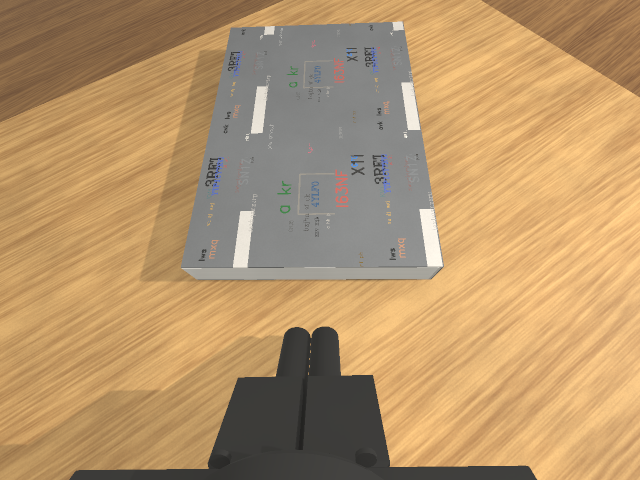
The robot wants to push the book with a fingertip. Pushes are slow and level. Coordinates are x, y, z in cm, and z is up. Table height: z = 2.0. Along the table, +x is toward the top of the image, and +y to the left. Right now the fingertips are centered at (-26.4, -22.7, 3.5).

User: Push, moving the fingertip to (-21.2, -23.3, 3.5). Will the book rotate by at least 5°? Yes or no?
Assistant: No

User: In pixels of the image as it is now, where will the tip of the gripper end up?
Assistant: (322, 239)

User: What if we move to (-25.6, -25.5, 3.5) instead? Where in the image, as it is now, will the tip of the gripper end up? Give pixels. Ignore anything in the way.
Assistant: (367, 320)
